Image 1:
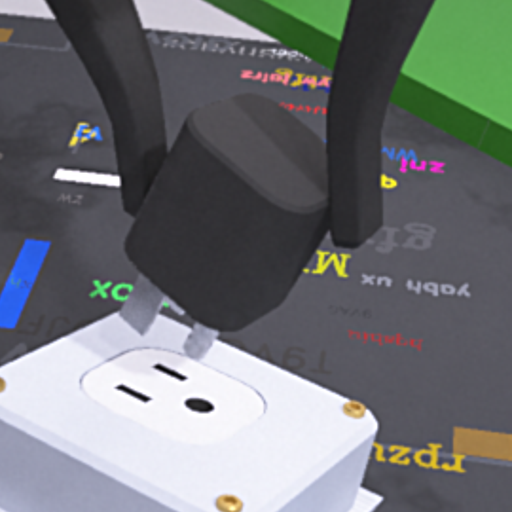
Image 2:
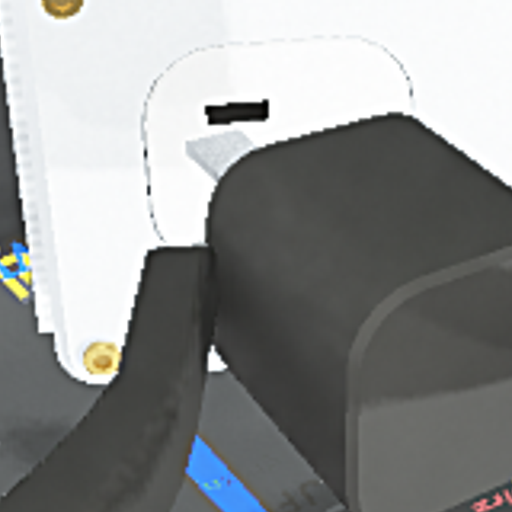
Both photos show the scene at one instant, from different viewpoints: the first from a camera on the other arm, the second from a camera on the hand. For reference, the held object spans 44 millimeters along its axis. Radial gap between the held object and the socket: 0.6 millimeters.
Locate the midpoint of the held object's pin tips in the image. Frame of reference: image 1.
(170, 332)

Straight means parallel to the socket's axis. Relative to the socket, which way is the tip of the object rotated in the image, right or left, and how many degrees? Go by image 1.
Left, 16 degrees

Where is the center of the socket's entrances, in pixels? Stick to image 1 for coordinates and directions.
(173, 393)

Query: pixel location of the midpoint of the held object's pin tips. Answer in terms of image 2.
(254, 178)

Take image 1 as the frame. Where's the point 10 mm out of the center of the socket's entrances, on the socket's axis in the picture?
(182, 347)

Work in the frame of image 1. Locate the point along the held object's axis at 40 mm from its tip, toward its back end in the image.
(265, 165)

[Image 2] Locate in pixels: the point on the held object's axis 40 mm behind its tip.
(456, 365)

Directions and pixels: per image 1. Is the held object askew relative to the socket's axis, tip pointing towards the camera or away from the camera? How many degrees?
Away, 11°

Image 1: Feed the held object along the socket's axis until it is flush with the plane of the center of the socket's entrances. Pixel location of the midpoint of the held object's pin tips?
(161, 379)

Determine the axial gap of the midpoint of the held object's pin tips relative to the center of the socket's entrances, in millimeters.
10.2 mm

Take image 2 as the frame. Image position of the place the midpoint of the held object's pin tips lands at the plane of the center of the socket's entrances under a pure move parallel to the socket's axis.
(243, 140)

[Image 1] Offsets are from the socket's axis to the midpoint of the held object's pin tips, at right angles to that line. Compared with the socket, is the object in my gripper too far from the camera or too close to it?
It's too far from the camera.

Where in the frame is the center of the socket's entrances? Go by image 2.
(282, 156)

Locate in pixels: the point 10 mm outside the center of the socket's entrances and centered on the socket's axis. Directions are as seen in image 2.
(296, 195)

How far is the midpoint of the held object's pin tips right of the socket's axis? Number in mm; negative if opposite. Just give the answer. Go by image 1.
-2.8

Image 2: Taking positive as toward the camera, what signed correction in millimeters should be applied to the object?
-3.8 mm

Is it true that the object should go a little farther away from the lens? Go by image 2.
Yes
